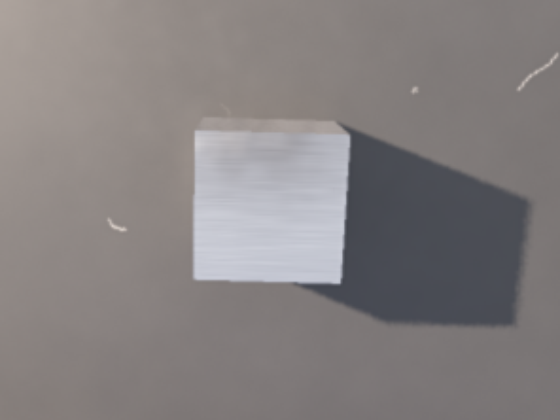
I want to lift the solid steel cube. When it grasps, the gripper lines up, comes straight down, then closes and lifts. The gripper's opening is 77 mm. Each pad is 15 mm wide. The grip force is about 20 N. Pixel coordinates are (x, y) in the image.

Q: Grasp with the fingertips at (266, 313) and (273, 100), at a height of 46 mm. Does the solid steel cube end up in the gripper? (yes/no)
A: yes
